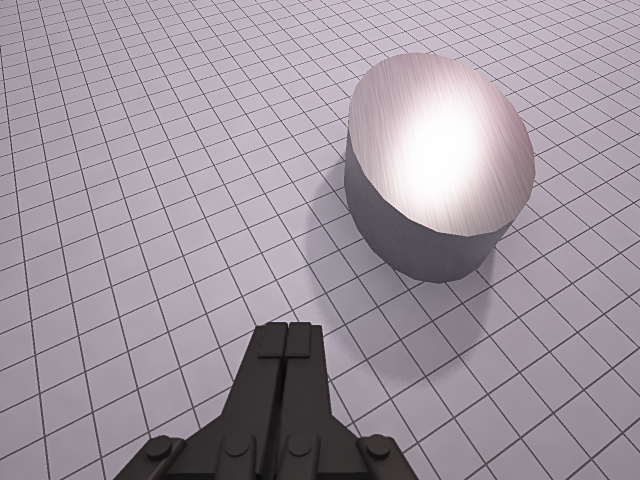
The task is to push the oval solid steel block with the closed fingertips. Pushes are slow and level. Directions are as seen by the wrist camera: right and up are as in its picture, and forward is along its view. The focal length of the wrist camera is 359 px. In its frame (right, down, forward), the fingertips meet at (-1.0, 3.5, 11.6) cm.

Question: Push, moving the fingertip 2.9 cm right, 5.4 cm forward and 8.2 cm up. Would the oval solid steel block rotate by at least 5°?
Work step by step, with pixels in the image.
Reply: The push goes from (289, 349) to (359, 142).
In the image, it goes mostly up.
The center of mass is at (426, 156). Projected to the push's height, it's at (431, 140).
The push's line passes left of the center of mass.
Pushing up, left of the center of mass, turns it clockwise.
Answer: Yes.

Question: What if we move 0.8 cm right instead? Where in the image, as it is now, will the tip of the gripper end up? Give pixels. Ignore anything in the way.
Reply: (314, 349)
